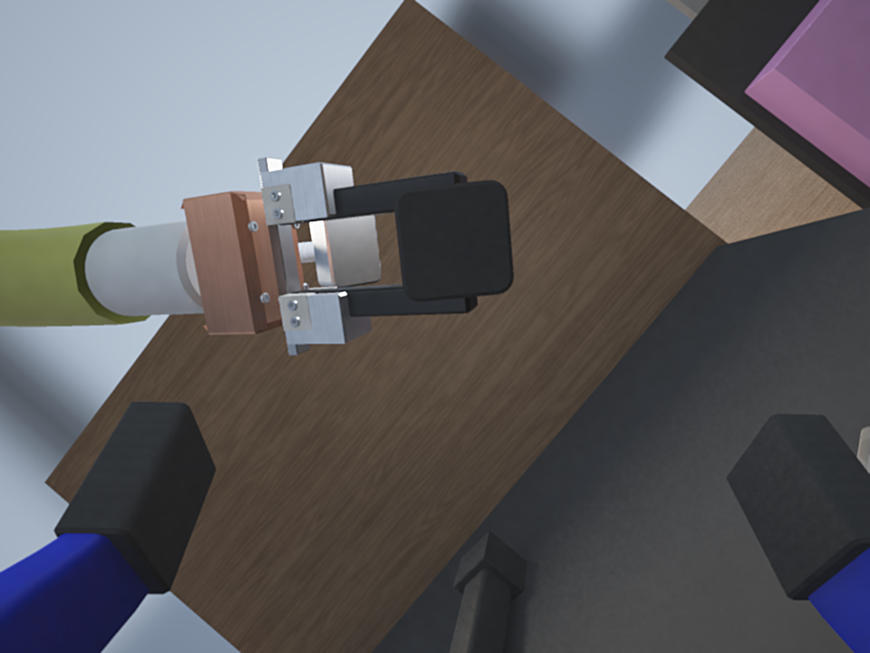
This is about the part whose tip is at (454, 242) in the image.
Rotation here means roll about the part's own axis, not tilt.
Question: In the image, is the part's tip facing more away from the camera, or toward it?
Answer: Toward
